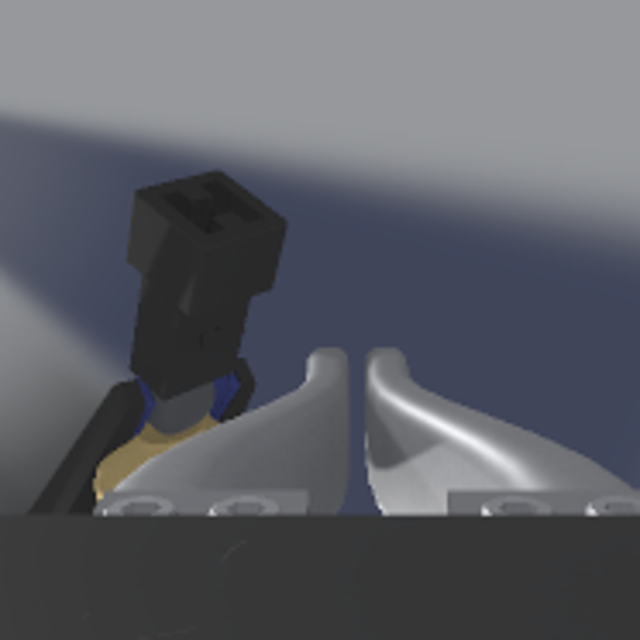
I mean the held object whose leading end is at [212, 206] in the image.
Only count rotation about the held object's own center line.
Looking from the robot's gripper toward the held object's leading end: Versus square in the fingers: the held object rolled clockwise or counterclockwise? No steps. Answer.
clockwise
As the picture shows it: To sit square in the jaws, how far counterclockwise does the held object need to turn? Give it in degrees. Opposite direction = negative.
-13
